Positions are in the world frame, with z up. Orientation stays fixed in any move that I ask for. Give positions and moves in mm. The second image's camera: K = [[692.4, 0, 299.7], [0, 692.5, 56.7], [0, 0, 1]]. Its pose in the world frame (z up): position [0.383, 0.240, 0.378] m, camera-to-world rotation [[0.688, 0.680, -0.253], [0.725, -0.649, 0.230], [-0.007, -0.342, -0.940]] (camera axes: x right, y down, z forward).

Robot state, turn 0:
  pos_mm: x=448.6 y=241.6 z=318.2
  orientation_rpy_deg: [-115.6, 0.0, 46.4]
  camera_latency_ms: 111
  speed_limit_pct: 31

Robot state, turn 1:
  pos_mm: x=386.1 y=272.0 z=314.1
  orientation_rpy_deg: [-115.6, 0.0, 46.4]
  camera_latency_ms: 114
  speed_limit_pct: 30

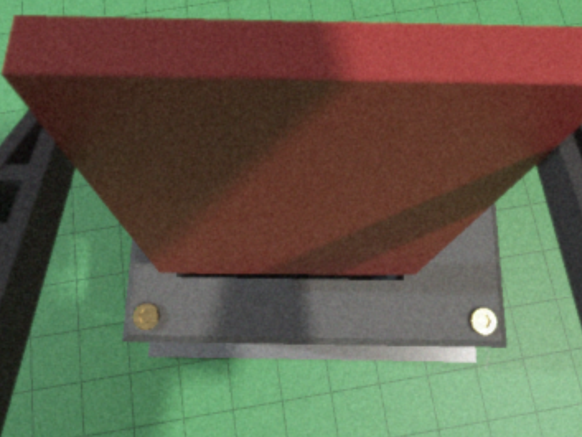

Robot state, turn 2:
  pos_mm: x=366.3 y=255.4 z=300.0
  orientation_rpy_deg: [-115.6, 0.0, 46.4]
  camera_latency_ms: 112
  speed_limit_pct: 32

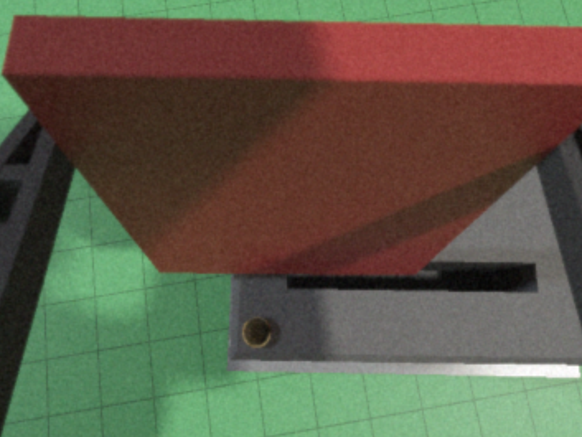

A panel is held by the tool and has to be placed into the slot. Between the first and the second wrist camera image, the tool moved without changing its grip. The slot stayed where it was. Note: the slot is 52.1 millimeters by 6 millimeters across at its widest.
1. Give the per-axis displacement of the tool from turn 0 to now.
x=-82.3 y=13.8 z=-18.2
